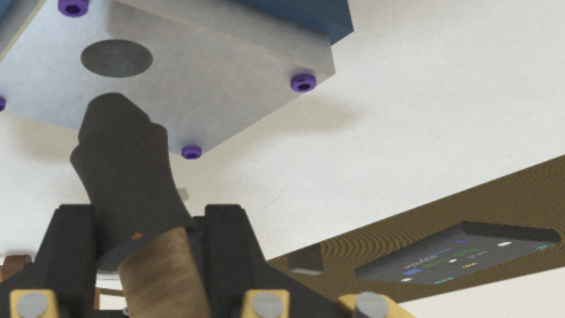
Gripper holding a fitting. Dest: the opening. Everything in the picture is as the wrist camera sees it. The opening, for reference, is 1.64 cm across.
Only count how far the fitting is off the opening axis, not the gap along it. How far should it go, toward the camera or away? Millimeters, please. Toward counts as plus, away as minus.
-3.7 mm

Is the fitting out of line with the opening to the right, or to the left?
left

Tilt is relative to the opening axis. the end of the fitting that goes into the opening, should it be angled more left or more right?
right

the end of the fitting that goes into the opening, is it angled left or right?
left

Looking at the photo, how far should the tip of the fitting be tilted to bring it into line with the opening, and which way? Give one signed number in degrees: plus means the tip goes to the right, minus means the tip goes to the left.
16°
